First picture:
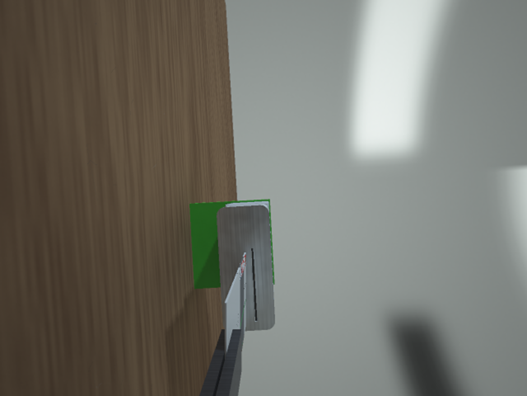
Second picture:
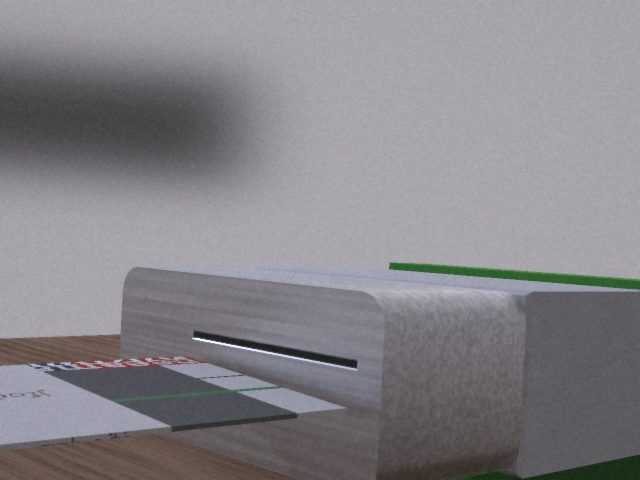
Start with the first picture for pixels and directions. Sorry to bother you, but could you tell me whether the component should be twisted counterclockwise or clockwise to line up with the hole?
Counterclockwise
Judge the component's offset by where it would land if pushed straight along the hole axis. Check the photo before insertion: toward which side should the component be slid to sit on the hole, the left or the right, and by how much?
The right, 6.1 mm
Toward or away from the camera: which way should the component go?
Toward the camera
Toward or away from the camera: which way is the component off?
Away from the camera
